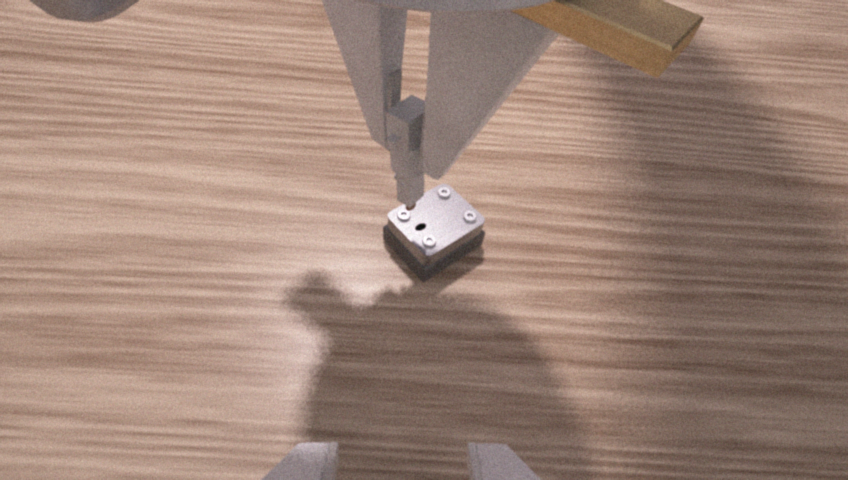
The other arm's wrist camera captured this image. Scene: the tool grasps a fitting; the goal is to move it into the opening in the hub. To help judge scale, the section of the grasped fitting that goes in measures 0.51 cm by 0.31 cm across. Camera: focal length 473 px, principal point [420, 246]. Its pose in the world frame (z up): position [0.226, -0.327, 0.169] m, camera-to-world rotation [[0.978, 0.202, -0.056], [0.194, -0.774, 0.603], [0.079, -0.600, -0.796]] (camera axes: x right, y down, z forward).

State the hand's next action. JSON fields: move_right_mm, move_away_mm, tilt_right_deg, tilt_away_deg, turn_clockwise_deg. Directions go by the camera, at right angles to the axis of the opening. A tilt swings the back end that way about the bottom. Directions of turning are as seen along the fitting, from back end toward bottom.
{"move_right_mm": 4.7, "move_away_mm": 3.7, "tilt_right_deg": 4, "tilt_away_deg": -3, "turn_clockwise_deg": 11}
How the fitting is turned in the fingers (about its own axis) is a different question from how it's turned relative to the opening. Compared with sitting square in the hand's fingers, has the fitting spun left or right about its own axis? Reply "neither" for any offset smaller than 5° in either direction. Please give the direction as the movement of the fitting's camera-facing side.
neither
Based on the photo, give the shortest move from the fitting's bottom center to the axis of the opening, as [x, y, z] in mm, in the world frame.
[4.3, 4.2, 0.0]
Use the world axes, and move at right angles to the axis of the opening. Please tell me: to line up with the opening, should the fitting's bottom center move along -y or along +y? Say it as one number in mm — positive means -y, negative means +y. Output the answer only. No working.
-4.2
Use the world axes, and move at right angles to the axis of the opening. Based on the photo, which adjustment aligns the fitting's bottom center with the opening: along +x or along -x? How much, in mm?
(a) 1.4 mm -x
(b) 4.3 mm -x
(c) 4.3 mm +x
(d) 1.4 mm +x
c
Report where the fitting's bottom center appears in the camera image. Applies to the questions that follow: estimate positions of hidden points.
[410, 207]
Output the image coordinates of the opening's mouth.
[420, 227]
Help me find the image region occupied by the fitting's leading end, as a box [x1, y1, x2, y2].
[405, 203, 415, 211]
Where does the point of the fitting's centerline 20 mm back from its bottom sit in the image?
[410, 166]
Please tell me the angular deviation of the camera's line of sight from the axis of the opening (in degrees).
40°
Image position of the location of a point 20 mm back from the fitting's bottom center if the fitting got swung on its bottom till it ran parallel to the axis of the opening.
[414, 168]
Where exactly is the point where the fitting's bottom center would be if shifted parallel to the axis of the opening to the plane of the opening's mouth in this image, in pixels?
[408, 232]
